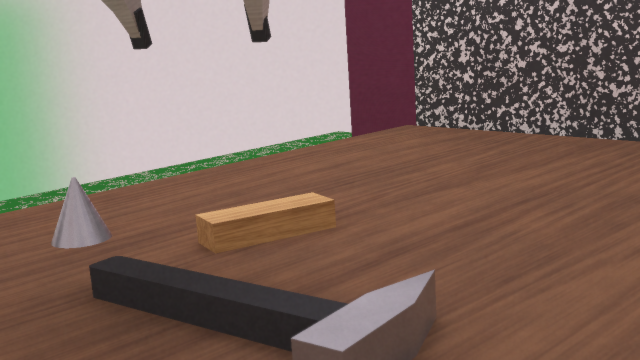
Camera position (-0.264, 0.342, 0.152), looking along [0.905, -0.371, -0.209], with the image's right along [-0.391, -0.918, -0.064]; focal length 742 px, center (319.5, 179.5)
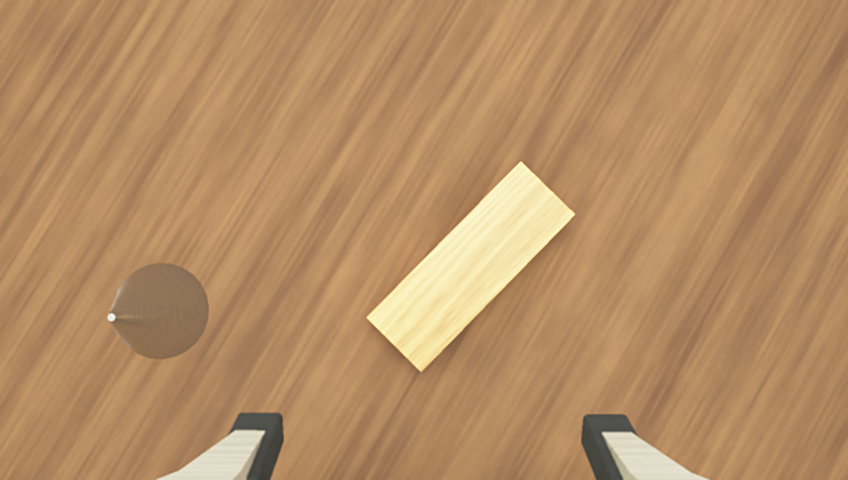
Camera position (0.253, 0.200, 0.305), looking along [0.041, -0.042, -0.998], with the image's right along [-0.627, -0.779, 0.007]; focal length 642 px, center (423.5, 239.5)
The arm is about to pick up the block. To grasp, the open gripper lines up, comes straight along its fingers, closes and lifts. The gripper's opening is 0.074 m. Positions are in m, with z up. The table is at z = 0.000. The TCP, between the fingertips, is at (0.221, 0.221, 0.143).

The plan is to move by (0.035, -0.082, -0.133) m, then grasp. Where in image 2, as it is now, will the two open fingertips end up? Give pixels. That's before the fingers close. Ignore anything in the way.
(437, 187) and (596, 189)

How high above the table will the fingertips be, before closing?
0.010 m

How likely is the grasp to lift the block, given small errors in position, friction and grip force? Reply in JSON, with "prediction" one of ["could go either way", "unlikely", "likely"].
{"prediction": "unlikely"}

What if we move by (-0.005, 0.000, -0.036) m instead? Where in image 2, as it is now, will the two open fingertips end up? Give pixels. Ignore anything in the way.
(318, 411) and (561, 413)

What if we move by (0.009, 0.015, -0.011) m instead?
(228, 426) and (507, 428)

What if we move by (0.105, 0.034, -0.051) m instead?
(40, 208) and (263, 210)
